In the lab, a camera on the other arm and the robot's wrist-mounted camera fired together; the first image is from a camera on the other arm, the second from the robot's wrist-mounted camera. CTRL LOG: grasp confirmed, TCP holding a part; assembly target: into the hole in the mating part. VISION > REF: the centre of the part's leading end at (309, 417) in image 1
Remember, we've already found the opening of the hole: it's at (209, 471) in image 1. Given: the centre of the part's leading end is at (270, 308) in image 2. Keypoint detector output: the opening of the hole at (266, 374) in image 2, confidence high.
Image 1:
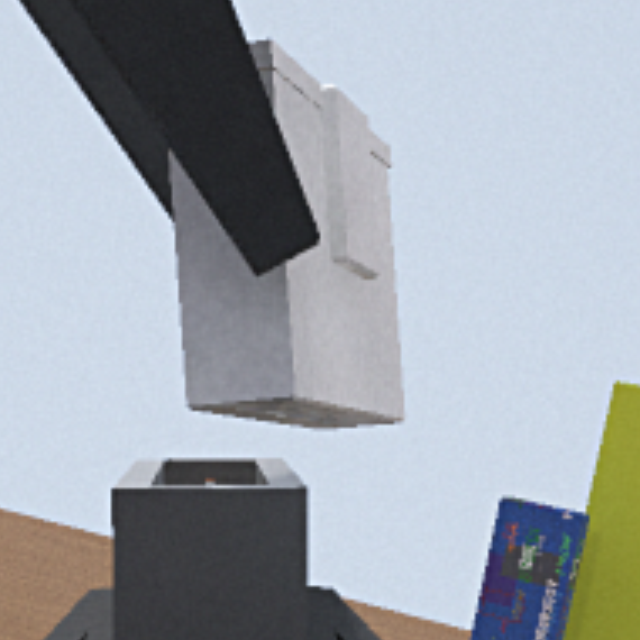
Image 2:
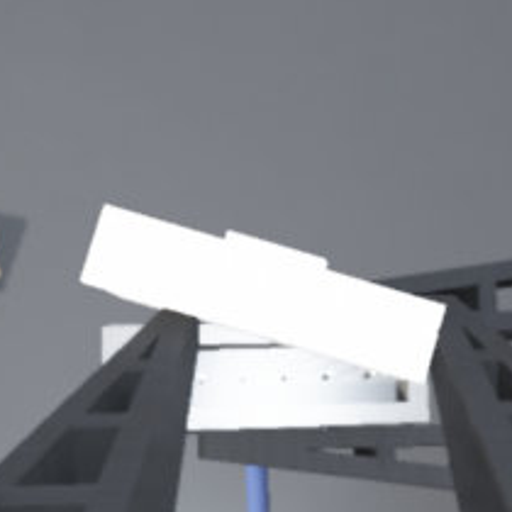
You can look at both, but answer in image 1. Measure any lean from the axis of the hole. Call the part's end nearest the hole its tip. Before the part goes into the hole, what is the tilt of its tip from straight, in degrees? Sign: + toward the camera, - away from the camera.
+5°

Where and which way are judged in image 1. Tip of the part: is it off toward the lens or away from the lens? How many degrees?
Toward the lens, 5°

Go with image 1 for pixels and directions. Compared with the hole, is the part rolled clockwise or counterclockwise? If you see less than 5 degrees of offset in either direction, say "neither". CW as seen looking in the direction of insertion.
clockwise

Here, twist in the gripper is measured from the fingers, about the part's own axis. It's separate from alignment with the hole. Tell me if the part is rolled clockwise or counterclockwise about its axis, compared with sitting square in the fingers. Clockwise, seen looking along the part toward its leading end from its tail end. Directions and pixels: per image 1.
clockwise

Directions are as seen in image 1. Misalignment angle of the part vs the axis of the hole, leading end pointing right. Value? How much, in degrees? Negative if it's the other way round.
4

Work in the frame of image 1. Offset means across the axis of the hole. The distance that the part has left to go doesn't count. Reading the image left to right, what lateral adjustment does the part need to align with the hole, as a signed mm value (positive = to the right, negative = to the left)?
-8.5 mm

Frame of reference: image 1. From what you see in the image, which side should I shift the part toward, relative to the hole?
The left
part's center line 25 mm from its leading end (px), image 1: (288, 124)
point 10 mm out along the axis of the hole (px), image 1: (208, 353)
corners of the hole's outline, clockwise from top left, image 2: (121, 345), (406, 338), (408, 402), (122, 410)
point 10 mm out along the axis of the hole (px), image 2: (270, 368)
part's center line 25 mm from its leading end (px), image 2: (263, 294)
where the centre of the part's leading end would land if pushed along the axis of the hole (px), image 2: (268, 312)
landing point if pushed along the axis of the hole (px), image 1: (309, 470)

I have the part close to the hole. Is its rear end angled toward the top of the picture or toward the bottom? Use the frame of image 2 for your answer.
Bottom

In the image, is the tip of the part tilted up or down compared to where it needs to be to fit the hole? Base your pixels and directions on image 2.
up
